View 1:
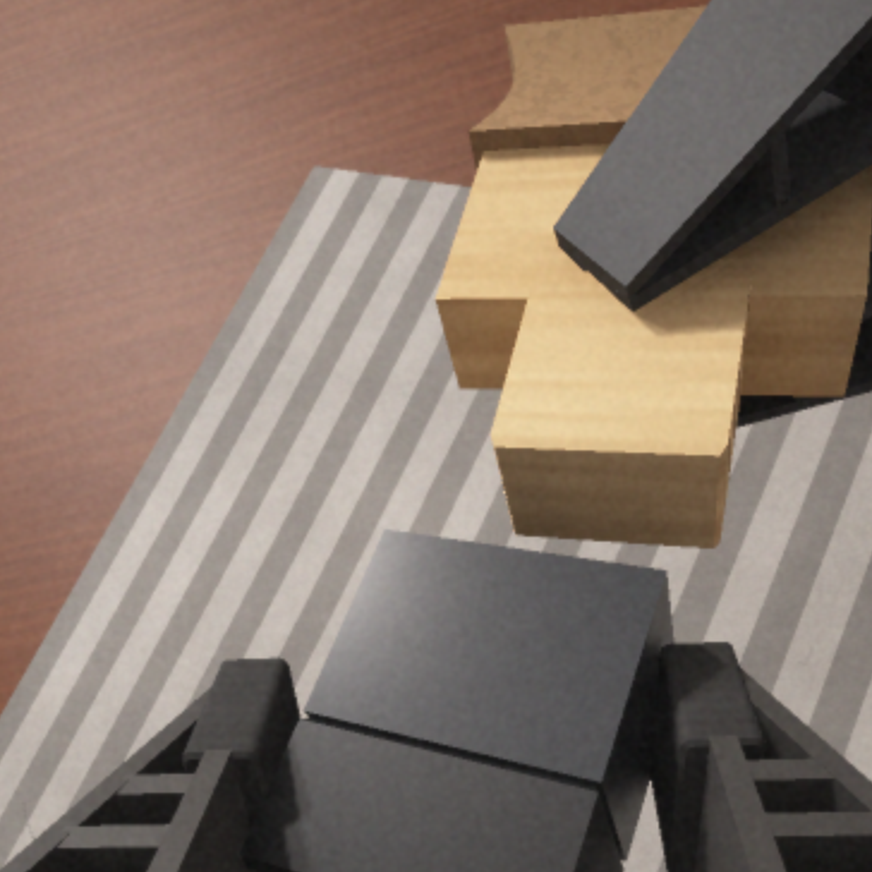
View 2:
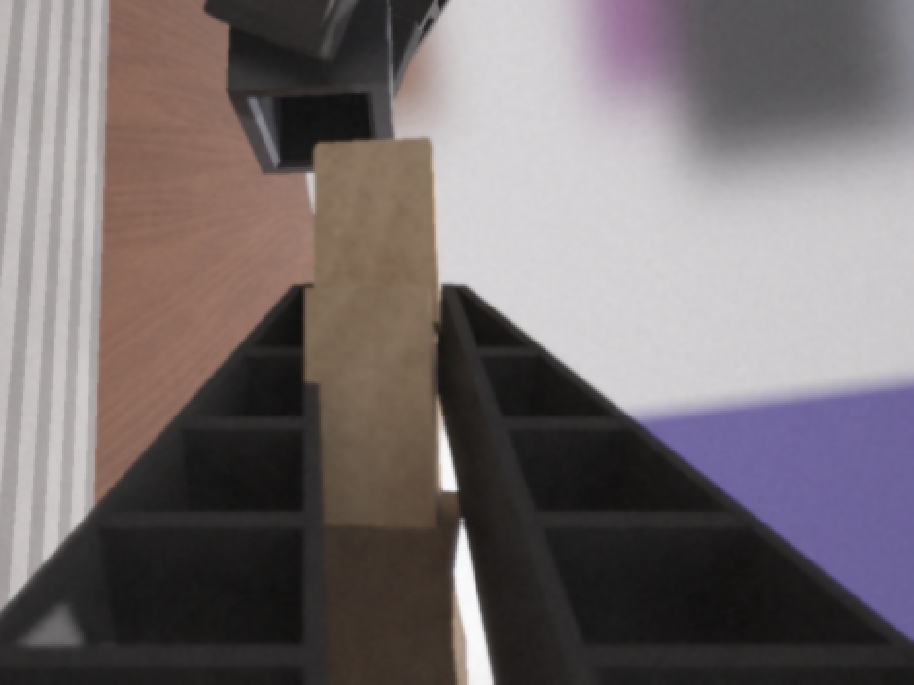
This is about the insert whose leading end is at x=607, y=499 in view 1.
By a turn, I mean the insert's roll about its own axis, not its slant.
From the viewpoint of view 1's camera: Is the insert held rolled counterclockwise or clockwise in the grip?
Clockwise

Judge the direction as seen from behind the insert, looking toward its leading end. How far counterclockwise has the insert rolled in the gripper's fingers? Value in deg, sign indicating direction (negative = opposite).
+10

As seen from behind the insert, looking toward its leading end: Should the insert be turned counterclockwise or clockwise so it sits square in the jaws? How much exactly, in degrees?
Clockwise, 10 degrees

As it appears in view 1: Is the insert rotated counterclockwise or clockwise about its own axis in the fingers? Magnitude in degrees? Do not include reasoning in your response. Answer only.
Clockwise, 10 degrees
